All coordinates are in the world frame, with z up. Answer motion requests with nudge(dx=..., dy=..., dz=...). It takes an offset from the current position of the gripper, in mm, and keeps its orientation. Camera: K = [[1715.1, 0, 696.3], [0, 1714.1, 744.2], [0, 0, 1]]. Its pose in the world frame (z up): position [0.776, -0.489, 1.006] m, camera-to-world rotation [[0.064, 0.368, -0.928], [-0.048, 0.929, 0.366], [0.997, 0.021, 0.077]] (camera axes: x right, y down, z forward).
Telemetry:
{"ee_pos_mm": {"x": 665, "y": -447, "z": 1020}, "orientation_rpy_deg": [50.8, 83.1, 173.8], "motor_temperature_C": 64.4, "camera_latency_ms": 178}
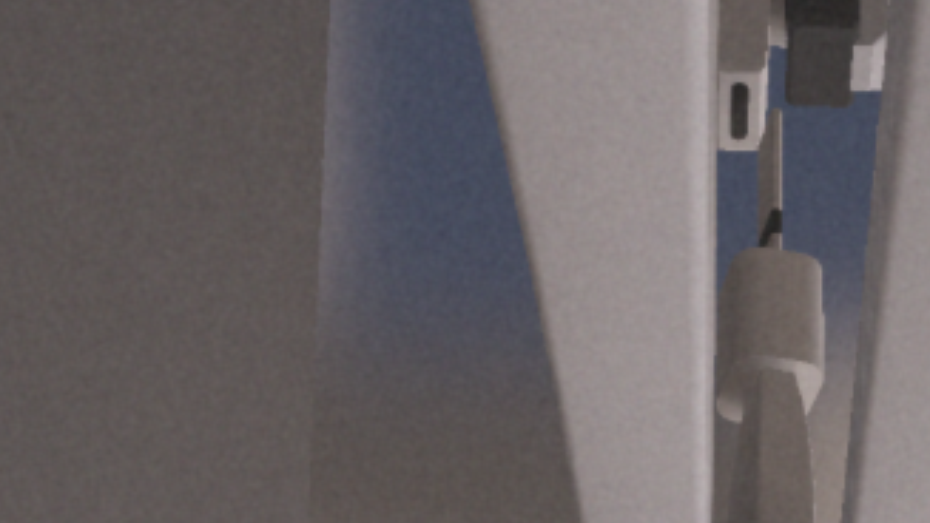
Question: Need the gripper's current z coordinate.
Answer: 1020
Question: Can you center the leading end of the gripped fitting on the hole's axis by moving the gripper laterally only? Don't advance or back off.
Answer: nudge(dx=-1, dy=0, dz=-2)
